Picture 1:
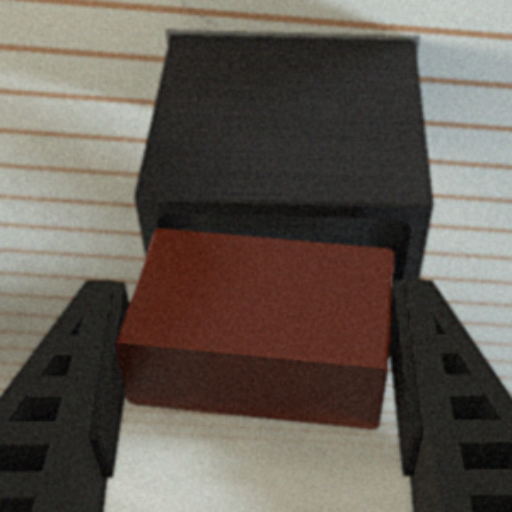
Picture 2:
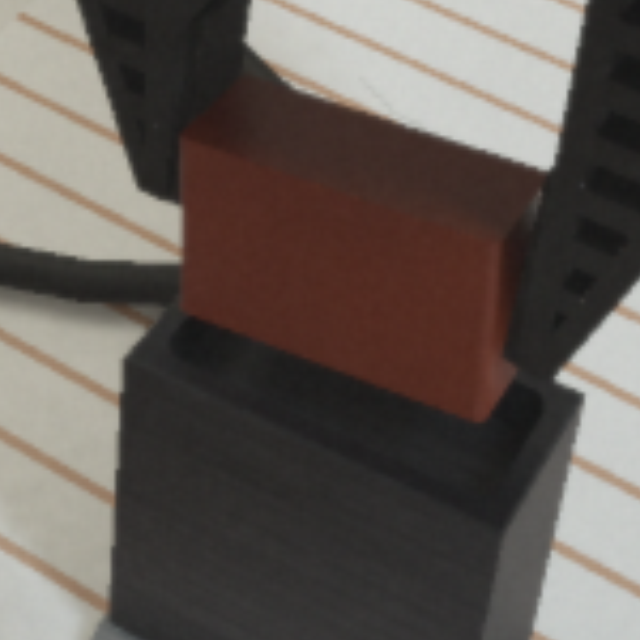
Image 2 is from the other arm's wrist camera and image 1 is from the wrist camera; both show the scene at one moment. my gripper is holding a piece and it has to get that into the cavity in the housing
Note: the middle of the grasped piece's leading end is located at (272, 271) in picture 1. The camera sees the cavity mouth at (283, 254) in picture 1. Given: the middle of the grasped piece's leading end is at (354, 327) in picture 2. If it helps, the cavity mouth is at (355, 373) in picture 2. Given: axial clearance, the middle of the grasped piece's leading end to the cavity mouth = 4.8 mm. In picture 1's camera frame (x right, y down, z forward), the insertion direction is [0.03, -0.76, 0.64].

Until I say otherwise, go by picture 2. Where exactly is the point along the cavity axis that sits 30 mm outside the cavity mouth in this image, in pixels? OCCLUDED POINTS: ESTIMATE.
(386, 151)
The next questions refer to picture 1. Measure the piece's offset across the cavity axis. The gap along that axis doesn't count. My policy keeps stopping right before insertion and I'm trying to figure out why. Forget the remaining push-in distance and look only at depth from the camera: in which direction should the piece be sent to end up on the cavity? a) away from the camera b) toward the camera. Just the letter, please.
a
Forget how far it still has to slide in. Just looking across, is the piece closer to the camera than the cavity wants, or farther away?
closer
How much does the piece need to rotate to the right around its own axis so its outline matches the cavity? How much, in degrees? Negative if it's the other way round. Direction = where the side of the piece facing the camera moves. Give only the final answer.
0
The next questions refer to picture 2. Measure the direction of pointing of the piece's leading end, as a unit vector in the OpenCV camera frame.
[-0.04, 0.89, 0.46]
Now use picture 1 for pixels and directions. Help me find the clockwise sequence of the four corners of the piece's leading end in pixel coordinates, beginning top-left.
(153, 228), (394, 249), (385, 313), (162, 292)
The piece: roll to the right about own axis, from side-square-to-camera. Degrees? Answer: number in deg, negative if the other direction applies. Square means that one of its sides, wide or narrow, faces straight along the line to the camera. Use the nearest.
-8
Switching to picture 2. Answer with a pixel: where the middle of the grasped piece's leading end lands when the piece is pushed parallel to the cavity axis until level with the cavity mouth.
(349, 360)
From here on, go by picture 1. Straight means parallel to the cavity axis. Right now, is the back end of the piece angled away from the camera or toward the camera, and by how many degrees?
Toward the camera, 3 degrees
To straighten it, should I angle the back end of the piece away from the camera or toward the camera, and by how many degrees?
Away from the camera, 3 degrees
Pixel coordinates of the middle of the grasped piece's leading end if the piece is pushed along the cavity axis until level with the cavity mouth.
(274, 248)
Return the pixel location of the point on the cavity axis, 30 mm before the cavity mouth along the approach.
(274, 422)
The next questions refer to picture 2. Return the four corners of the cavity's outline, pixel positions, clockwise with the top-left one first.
(237, 258), (552, 397), (489, 503), (159, 350)
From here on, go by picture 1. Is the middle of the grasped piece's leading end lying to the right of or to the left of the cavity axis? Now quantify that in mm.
left, 1.5 mm
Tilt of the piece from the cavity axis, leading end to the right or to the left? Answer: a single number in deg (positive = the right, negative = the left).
5
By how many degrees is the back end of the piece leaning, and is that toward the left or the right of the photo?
5°, toward the left.
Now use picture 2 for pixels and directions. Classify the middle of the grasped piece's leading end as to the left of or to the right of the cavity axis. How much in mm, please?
left, 0.8 mm
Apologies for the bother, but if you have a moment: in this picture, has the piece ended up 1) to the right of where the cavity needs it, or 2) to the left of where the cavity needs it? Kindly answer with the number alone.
2
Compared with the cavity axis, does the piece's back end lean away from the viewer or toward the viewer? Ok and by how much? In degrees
away, 5 degrees
